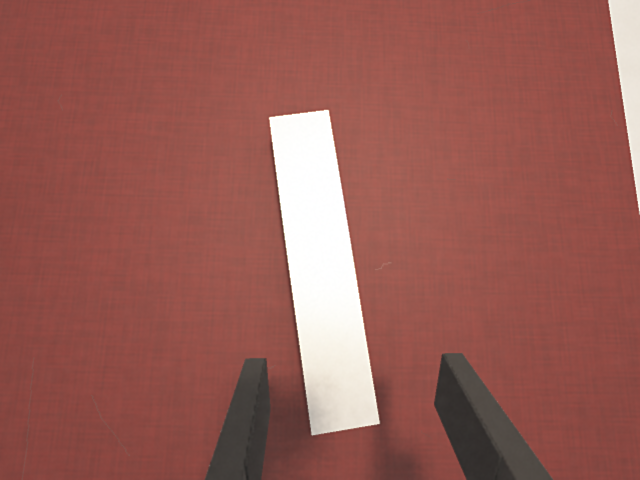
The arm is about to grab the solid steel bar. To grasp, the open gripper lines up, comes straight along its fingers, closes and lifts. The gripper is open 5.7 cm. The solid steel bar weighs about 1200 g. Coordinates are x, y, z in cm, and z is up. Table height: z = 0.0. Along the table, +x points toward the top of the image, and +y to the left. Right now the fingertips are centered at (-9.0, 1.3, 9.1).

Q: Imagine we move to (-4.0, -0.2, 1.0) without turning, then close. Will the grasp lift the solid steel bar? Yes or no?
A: No

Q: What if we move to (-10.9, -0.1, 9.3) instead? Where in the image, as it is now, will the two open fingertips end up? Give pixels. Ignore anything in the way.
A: (312, 448) and (488, 442)

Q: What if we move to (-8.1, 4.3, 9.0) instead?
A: (182, 355) and (349, 351)

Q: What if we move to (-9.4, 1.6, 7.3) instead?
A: (266, 382) and (413, 378)

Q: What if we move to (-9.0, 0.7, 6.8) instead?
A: (293, 368) and (432, 364)

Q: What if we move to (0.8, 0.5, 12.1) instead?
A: (292, 57) and (487, 57)

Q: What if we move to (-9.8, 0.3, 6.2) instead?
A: (301, 384) and (436, 380)

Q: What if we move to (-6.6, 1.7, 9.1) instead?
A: (260, 309) and (423, 306)
